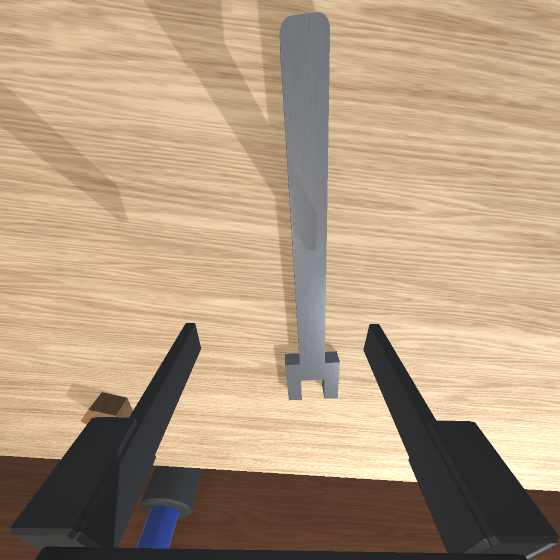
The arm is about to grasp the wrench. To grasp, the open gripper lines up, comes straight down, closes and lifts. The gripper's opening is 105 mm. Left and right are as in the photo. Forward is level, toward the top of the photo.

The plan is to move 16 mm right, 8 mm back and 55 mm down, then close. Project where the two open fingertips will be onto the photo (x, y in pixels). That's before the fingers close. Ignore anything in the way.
(240, 297) and (361, 298)

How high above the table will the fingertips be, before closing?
3 mm

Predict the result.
It's held firmly, and lifts cleanly.
